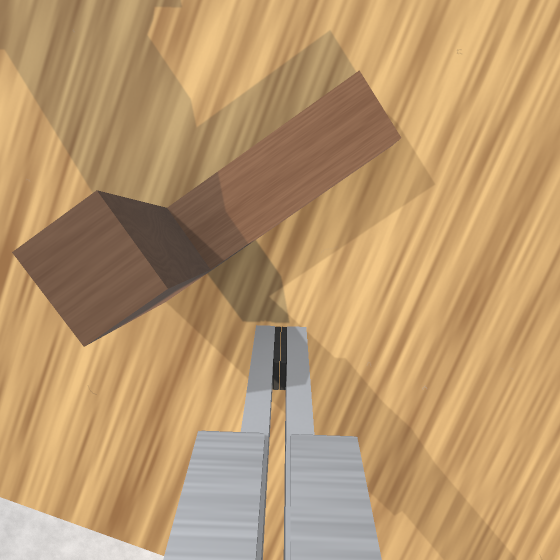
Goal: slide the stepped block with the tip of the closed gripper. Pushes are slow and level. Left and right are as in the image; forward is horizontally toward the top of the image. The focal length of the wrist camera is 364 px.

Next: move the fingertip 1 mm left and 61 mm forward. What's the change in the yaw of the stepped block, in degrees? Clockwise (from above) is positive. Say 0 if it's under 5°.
-25
